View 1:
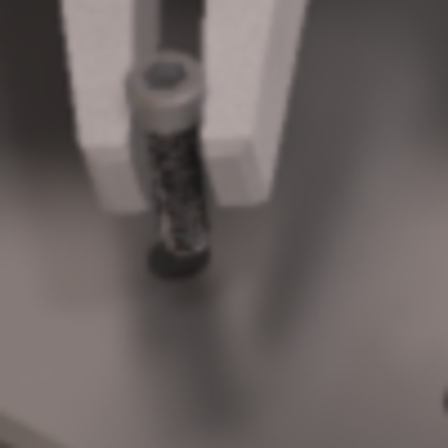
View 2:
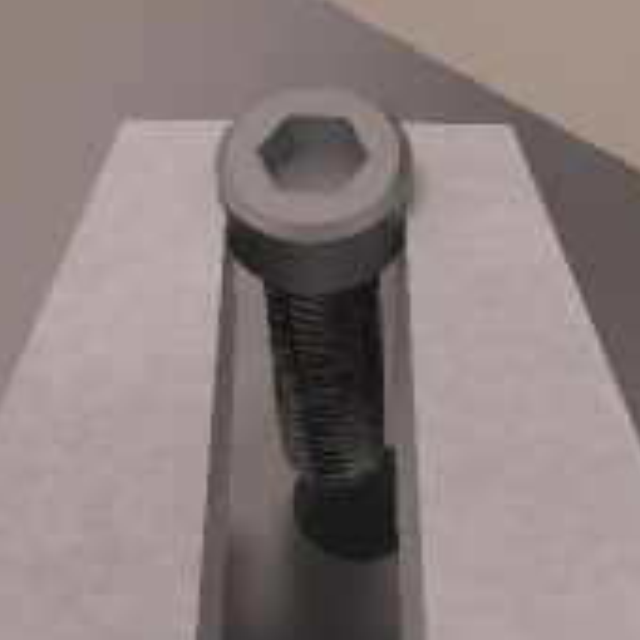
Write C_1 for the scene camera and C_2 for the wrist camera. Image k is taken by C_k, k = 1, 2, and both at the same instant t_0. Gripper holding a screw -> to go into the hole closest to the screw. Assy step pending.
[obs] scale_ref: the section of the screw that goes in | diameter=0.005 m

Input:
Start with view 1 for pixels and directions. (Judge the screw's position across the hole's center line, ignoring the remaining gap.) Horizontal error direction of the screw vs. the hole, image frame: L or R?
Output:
R
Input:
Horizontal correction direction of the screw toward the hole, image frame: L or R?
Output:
L
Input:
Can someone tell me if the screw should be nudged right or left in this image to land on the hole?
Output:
It should be nudged left.
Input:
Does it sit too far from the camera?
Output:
No.
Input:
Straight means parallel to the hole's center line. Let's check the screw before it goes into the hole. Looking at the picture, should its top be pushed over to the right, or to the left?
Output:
Left
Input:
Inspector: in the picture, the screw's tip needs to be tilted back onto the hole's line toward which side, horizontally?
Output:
Right
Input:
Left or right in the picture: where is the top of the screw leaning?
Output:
Right
